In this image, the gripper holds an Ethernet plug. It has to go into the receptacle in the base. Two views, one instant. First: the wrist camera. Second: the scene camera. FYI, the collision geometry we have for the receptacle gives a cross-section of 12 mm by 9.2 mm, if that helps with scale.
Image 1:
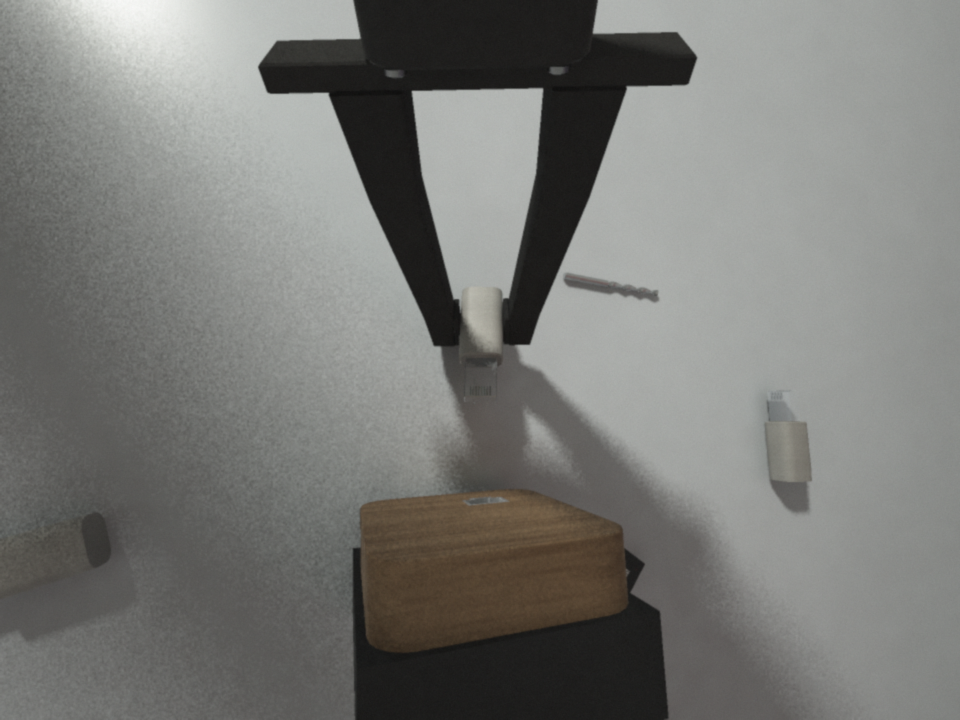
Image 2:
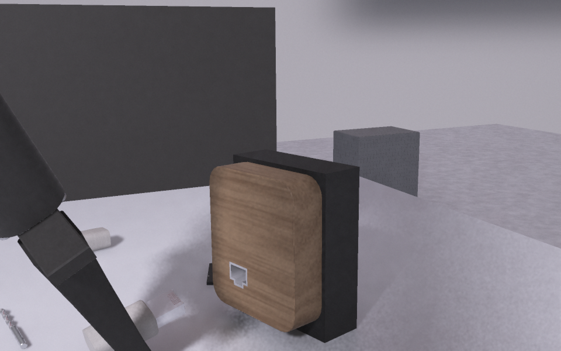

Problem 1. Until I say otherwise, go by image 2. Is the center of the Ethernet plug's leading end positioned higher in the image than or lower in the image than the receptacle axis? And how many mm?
lower, 3.6 mm

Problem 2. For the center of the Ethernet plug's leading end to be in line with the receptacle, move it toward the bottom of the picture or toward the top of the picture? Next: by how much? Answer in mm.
up, 3.6 mm

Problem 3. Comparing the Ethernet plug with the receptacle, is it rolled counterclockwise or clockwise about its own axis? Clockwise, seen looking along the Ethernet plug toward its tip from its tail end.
clockwise

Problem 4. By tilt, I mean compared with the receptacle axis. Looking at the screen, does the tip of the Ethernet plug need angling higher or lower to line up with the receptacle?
Lower

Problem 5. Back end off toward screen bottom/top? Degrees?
Toward screen bottom, 9°

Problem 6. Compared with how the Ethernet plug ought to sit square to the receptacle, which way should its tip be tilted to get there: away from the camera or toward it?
Away from the camera

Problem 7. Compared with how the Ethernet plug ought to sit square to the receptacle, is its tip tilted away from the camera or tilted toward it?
Toward it

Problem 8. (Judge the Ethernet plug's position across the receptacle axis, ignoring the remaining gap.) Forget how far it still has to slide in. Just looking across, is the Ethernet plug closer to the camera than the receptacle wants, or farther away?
farther away

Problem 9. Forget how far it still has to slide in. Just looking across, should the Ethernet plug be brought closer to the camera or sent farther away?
closer
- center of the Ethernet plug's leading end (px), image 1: [480, 399]
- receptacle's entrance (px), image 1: [485, 501]
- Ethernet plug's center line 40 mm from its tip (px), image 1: [482, 302]
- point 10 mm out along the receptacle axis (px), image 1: [484, 470]
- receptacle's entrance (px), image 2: [238, 273]
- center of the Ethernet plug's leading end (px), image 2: [178, 301]
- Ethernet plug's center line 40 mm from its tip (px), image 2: [98, 343]
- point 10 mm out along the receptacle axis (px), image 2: [222, 278]
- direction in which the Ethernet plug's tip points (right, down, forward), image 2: [0.80, -0.36, 0.48]
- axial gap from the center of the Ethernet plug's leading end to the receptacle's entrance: 34.5 mm
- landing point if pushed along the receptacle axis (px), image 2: [237, 281]
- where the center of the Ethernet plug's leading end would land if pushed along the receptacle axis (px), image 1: [483, 498]
